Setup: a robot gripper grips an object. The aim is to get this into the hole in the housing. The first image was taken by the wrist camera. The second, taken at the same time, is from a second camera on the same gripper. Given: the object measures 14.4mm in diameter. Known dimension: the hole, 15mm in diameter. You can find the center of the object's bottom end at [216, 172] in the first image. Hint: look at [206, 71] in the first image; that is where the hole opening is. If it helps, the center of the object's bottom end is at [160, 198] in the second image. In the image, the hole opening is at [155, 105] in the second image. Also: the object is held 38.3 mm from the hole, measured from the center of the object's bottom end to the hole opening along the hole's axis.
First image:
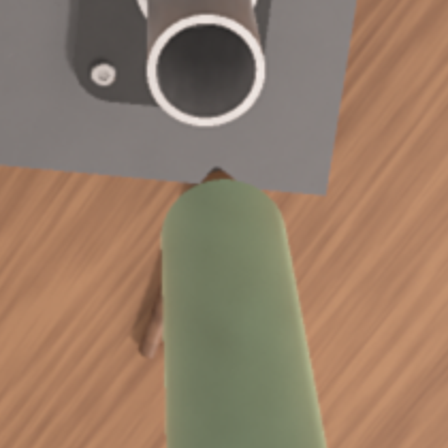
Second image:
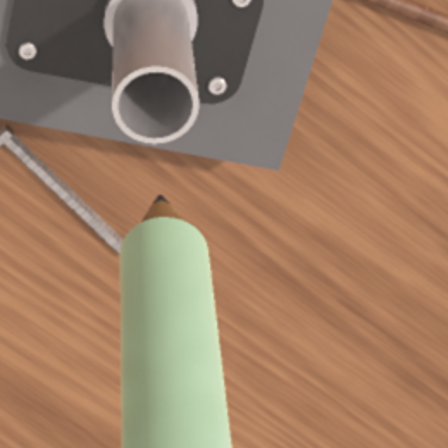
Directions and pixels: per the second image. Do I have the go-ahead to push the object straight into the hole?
Yes. It's lined up and straight, so push it straight in.
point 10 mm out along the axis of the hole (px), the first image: [208, 94]
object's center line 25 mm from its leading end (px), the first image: [226, 260]
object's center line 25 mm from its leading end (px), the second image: [165, 274]
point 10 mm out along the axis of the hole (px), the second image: [156, 127]
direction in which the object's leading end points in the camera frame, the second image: [0.13, -0.46, 0.88]
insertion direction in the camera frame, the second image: [0.14, -0.46, 0.87]
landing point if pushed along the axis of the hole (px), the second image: [155, 105]
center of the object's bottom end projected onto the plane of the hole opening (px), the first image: [206, 70]
